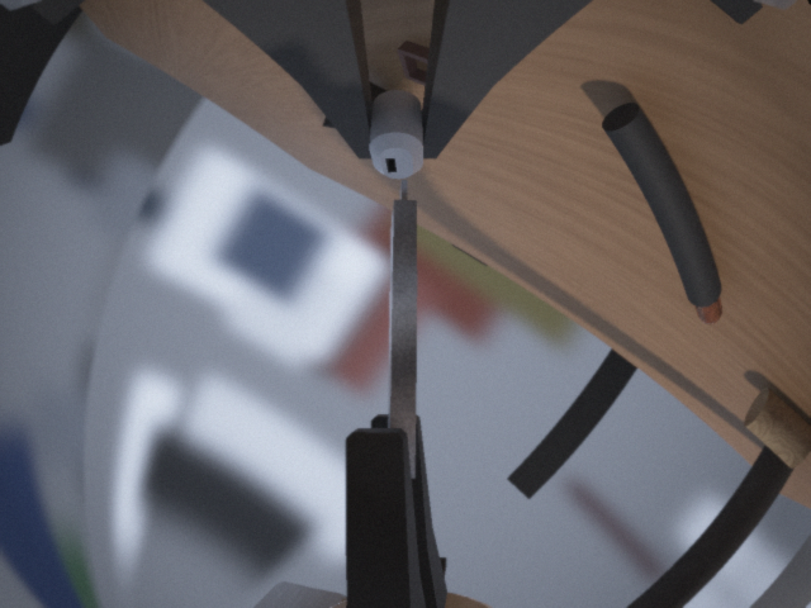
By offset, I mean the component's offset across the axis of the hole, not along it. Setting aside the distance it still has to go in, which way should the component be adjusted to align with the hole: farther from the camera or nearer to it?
Nearer

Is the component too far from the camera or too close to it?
Too far from the camera, by 1.9 mm.

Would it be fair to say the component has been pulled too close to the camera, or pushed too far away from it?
pushed

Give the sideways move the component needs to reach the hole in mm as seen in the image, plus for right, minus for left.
-2.8 mm

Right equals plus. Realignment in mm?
-2.8 mm

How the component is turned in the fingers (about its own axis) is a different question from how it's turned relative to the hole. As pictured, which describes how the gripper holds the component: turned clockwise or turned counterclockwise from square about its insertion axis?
It's held turned clockwise from square.
